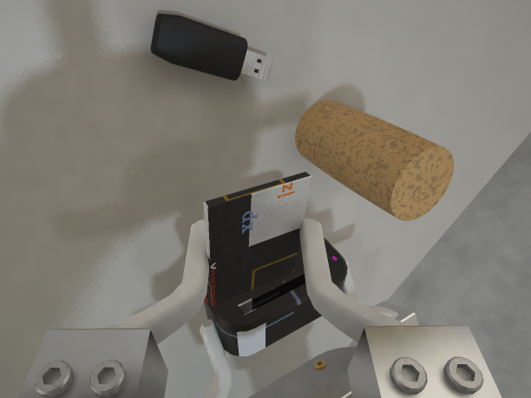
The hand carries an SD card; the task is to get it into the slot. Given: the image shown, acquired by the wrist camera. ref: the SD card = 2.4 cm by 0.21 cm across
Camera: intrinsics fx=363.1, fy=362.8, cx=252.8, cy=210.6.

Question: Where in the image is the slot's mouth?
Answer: (276, 291)
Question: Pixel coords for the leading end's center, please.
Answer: (253, 285)
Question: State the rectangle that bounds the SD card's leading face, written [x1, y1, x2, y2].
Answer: [209, 267, 293, 306]
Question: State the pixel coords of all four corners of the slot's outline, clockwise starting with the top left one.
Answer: (239, 305), (306, 272), (311, 279), (244, 313)
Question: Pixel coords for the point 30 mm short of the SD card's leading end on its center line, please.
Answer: (260, 195)
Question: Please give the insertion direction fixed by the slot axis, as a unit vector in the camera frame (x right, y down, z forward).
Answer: [0.01, 0.72, 0.70]
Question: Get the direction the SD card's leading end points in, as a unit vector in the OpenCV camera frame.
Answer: [-0.05, 0.76, 0.65]
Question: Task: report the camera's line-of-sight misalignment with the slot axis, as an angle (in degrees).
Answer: 33 deg
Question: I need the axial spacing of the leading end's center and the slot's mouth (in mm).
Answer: 18 mm
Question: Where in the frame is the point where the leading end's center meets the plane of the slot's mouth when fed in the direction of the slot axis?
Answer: (254, 321)
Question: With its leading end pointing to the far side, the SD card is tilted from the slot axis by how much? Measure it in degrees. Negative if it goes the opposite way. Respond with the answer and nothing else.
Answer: -3
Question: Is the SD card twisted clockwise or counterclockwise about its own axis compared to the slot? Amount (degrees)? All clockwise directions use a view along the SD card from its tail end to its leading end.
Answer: Clockwise, 1 deg
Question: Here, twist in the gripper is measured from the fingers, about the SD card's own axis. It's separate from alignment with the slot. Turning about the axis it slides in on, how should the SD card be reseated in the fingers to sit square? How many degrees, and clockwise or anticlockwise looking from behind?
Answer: 29 degrees clockwise
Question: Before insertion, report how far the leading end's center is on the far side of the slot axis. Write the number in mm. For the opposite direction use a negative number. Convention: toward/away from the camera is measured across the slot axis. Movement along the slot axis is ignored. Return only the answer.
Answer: -10
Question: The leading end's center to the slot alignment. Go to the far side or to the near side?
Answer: Far side
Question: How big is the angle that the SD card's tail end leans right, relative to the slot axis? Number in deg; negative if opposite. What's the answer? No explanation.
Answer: +3
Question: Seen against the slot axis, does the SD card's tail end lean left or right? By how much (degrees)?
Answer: Right, 3 deg
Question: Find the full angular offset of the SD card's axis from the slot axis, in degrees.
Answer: 5 deg
